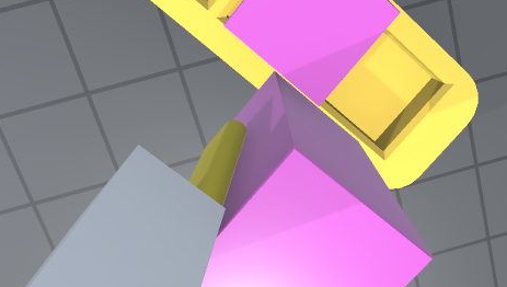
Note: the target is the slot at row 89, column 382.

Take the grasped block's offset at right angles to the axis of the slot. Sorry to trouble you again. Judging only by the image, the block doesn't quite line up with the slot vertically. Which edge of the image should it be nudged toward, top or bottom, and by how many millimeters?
Top, 8 mm

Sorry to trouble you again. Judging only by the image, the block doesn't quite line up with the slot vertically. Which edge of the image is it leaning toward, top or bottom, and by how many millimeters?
Bottom, 8 mm

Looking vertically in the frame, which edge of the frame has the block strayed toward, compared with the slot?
The bottom edge

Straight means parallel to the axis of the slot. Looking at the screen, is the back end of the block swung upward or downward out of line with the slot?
downward

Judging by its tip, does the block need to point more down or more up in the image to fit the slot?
down

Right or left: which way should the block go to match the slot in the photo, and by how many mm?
Right, 36 mm

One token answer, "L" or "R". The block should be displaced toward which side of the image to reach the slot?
R

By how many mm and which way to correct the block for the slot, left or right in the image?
36 mm right
